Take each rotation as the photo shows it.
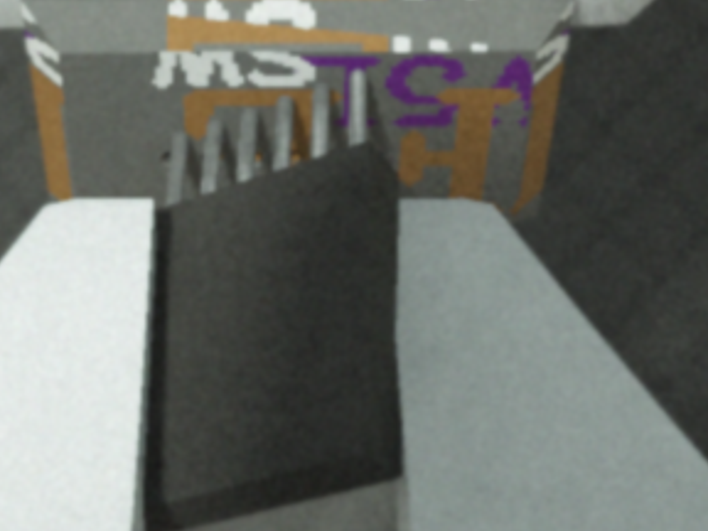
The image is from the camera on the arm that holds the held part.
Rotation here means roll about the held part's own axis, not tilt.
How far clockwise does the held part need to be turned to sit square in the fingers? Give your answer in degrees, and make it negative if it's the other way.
31.1

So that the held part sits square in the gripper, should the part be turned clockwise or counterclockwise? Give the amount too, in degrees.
31.1 degrees clockwise
